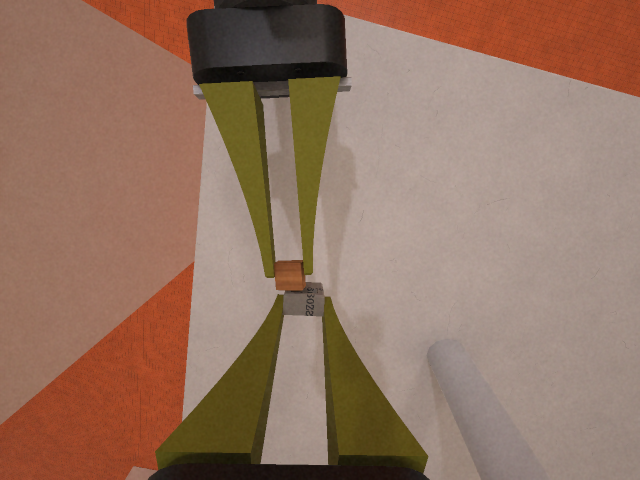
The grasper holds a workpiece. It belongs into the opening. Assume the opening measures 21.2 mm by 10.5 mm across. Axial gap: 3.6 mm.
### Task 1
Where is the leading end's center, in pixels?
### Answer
(291, 288)
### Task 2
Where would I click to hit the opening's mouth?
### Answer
(303, 290)
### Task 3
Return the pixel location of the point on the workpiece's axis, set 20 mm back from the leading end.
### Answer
(288, 261)
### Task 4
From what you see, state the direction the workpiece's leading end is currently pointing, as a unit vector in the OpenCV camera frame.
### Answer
[0.07, 0.99, 0.14]
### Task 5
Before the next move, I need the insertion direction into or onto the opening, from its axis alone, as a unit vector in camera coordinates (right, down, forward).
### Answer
[-0.06, 0.99, 0.12]
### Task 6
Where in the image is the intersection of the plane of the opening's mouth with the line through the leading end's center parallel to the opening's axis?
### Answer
(291, 292)
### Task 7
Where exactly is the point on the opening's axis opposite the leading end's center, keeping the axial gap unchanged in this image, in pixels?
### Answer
(304, 285)
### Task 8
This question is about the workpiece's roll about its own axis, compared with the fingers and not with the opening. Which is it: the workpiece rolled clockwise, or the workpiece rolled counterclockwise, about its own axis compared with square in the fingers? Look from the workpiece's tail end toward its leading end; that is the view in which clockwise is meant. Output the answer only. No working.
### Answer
clockwise
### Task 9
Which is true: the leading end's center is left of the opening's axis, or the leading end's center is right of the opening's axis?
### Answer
left
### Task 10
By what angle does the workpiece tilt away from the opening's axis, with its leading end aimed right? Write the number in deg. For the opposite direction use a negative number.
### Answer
+7.5
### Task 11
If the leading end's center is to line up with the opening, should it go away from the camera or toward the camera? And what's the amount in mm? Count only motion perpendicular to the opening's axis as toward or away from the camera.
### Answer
Hard to tell from this view: somewhere between 2.0 mm away and 12.0 mm away. A closer look or another angle would help.
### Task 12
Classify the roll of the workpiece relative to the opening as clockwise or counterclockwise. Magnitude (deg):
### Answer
clockwise, 13.6 deg
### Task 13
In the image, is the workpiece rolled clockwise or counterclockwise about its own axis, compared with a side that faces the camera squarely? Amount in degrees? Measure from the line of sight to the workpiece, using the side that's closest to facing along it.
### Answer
clockwise, 19.1 deg
